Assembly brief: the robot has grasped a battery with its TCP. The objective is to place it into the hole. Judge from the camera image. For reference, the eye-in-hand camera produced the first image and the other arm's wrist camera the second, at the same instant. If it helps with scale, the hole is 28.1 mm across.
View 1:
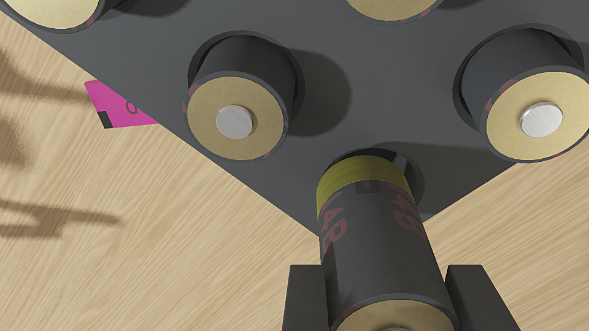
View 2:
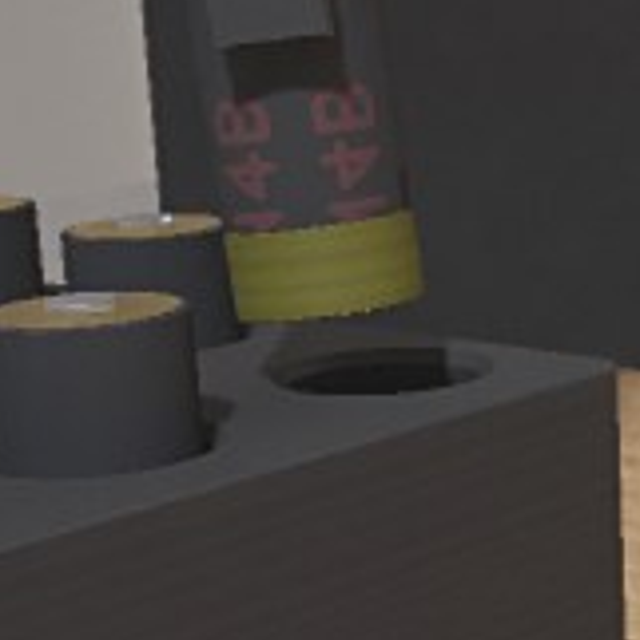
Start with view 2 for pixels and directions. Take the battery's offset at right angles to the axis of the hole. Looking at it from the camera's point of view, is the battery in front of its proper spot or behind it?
front
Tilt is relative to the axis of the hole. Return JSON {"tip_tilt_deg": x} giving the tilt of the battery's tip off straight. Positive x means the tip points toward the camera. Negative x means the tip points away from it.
{"tip_tilt_deg": 4}
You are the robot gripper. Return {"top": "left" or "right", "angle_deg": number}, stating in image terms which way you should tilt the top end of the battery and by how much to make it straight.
{"top": "right", "angle_deg": 5}
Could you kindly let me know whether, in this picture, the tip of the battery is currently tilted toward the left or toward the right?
The tip is tilted toward the right.
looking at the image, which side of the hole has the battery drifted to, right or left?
left
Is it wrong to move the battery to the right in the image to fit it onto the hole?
No
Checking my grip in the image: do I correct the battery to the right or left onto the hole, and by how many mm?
Right, 6.5 mm
